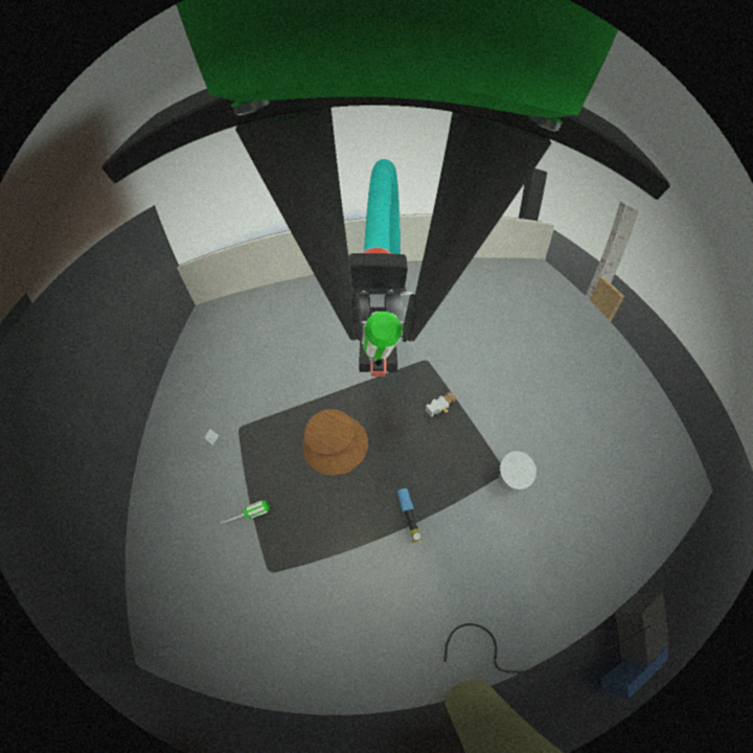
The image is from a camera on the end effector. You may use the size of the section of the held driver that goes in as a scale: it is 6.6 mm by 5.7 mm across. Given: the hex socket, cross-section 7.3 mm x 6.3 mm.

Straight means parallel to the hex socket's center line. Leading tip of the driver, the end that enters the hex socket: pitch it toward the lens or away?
Toward the lens

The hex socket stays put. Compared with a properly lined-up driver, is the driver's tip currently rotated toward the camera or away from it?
The tip is rotated 8° away from the camera.

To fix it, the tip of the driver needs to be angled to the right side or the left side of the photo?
It needs to be angled to the right side.

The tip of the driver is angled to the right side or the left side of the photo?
It is angled to the left side.

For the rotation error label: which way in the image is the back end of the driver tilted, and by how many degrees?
Right, 4°

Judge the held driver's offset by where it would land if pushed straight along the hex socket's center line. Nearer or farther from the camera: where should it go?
nearer

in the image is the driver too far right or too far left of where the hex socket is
too far left
